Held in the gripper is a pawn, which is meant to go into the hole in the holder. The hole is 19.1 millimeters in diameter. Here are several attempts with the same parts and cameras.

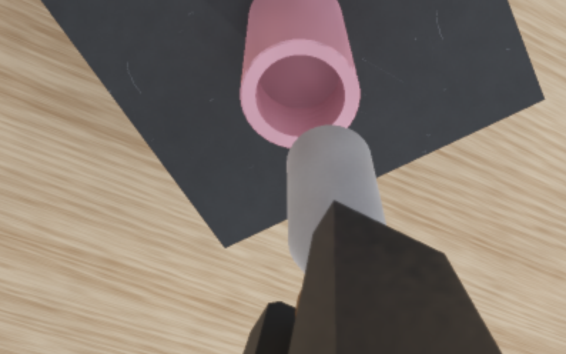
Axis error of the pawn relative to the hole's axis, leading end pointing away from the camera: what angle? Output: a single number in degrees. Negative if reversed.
-0.2
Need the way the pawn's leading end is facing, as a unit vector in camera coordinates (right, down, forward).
[-0.12, -0.50, 0.86]

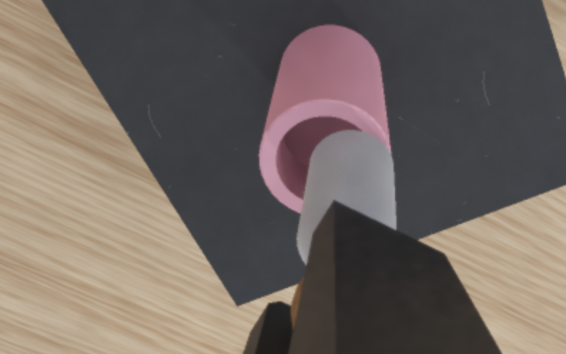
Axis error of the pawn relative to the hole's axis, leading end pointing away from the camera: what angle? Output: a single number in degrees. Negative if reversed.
-0.7
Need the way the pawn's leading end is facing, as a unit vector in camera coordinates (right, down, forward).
[-0.01, -0.47, 0.88]
